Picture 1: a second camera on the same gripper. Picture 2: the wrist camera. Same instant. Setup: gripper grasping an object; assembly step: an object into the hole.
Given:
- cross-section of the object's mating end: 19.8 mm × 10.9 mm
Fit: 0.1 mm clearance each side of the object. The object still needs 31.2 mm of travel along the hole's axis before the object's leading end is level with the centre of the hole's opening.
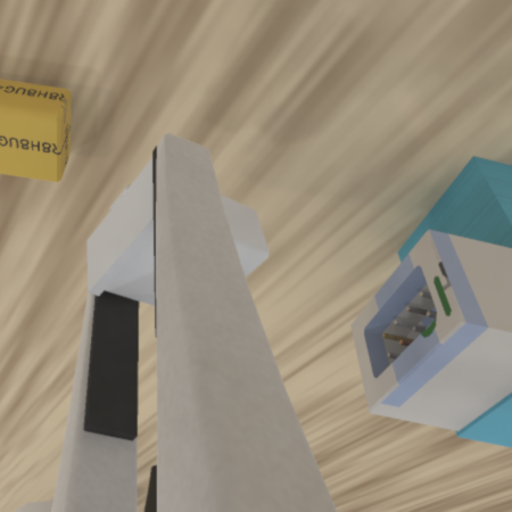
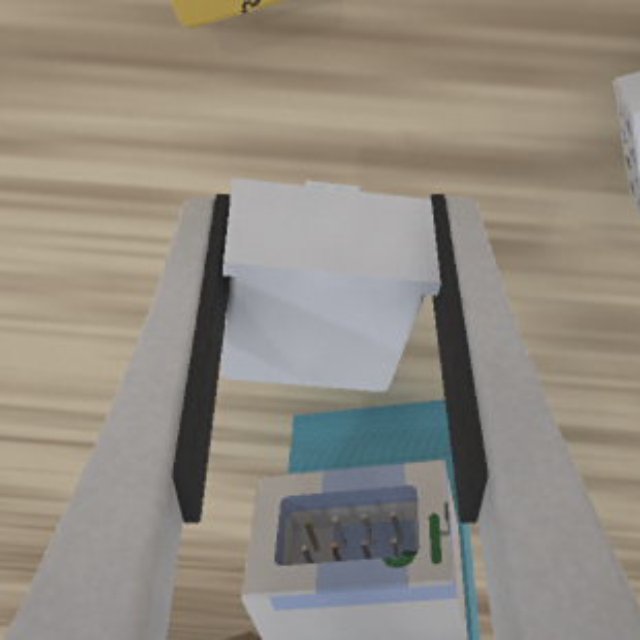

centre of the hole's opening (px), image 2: [346, 524]
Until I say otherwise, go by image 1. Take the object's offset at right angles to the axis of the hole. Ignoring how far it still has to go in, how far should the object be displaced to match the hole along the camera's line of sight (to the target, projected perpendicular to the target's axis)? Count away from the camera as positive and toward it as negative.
-2 mm
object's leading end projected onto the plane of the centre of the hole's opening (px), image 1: [395, 303]
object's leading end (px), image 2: [306, 347]
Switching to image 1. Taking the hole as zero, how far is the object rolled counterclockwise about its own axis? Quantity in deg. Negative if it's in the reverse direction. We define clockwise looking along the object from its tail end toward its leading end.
+2
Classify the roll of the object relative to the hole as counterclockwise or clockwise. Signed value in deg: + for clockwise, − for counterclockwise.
-2
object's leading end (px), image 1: [225, 266]
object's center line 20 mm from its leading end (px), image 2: [332, 238]
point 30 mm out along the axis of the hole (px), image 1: [230, 287]
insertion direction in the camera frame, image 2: [0.21, 0.77, 0.60]
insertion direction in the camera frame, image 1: [0.97, 0.22, 0.07]
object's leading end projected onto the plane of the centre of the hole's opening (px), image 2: [355, 501]
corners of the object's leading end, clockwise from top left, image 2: [227, 303], [385, 318], [389, 393], [219, 379]
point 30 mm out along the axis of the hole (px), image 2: [296, 378]
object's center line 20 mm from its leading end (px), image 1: [127, 228]
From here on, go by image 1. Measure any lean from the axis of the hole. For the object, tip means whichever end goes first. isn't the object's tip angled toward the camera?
no
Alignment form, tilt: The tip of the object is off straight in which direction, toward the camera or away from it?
The tip is off straight by 23° away from the camera.
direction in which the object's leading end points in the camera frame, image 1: [0.84, 0.33, 0.44]
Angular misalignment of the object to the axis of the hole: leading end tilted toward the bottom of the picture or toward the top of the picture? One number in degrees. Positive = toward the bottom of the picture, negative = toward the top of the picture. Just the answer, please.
+7
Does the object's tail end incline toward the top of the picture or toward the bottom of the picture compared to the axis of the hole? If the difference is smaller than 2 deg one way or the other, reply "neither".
up
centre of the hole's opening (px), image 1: [396, 323]
